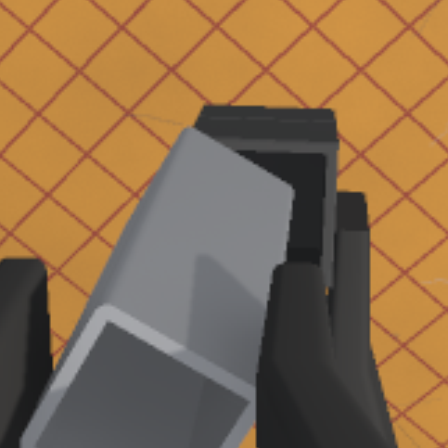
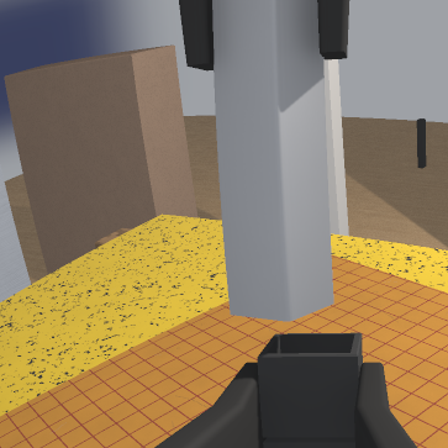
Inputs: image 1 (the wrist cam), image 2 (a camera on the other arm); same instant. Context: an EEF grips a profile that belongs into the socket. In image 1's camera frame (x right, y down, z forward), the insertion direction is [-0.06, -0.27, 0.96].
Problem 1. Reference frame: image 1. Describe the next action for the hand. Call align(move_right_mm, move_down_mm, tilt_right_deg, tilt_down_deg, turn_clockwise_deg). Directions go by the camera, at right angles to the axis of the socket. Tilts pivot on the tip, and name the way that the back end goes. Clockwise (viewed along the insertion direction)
align(7.7, 2.7, 2, -4, -29)
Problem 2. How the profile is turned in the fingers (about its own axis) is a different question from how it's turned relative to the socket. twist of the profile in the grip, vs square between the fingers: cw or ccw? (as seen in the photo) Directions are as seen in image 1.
cw
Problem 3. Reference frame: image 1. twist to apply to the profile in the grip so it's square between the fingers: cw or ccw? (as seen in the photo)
ccw
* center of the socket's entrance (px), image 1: (260, 213)
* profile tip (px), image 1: (209, 209)
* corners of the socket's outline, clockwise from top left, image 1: (199, 148), (326, 153), (321, 277), (195, 272)
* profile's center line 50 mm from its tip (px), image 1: (172, 321)
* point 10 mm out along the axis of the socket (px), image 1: (258, 227)
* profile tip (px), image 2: (282, 308)
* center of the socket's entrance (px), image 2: (312, 343)
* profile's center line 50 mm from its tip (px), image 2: (270, 111)
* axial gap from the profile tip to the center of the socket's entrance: 9 mm
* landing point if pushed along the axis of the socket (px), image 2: (283, 341)
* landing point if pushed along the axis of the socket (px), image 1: (212, 198)
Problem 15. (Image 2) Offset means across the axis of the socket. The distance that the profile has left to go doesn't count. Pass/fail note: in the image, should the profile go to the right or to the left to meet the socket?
To the right
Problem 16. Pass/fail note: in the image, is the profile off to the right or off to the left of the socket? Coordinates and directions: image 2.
Off to the left
